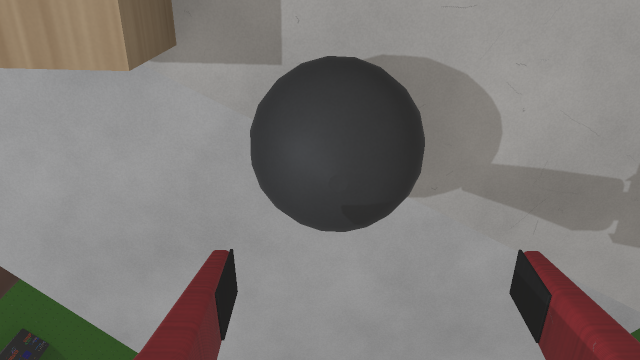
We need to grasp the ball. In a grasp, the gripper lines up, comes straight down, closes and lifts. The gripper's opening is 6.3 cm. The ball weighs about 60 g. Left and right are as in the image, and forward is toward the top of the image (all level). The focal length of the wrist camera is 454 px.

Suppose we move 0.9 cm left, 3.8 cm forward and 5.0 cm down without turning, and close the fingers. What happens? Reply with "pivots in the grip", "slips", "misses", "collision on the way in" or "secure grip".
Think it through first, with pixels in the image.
Open fingertips: (227, 60) and (443, 59)
Their height above the table: 3.7 cm
Way in: clear.
The fingers overlap it by 0.8 cm from their tips.
They meet a corner or a slope.
That's too steep for friction to hold.
Answer: slips

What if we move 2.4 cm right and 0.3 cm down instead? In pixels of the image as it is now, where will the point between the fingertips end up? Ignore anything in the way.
(476, 264)

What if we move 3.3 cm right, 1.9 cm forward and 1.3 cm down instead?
(517, 172)

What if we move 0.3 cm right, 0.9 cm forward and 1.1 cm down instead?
(385, 210)

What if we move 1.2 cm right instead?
(427, 272)

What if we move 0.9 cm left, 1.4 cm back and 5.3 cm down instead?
(332, 208)

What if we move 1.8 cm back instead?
(369, 331)

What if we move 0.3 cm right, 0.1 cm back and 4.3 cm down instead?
(370, 188)
